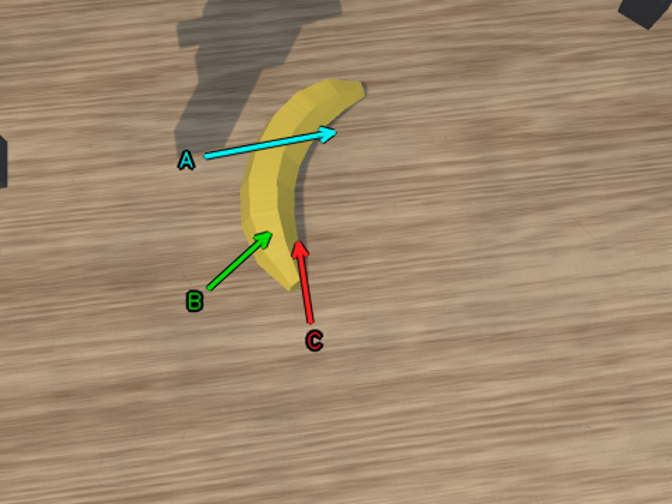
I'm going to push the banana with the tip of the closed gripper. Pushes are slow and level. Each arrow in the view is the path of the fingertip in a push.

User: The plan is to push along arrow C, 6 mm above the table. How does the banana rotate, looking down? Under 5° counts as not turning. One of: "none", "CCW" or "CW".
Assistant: none
